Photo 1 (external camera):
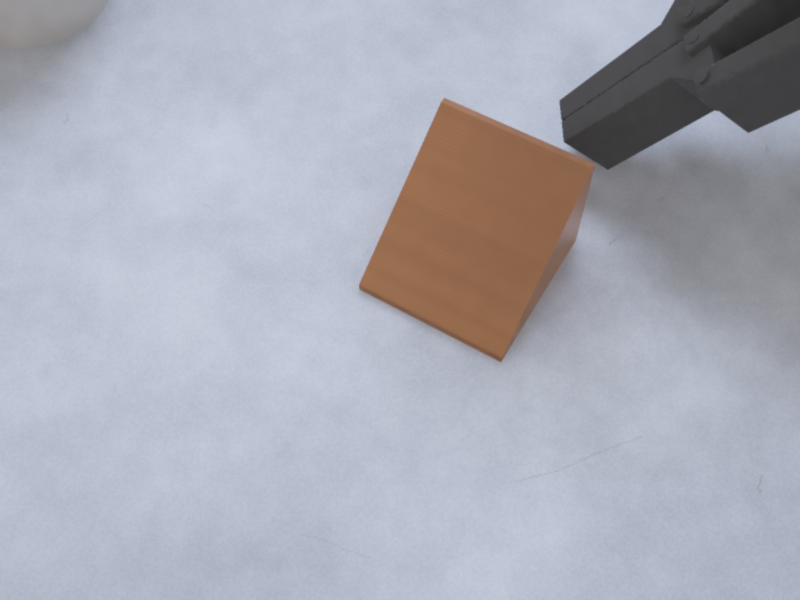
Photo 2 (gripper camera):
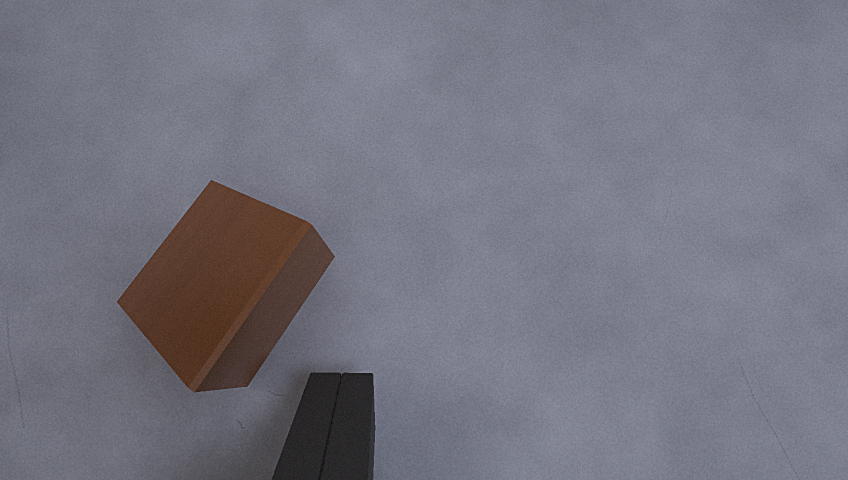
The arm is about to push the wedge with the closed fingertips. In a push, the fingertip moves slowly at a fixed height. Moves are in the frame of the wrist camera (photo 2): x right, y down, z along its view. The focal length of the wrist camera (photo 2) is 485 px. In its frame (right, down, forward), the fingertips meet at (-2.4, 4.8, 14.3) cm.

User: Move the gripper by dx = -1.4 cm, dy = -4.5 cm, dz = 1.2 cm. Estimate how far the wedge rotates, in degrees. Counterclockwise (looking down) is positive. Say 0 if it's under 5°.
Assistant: 15

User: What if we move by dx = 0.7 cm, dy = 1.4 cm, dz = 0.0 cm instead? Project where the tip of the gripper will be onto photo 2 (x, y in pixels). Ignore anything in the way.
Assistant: (367, 450)
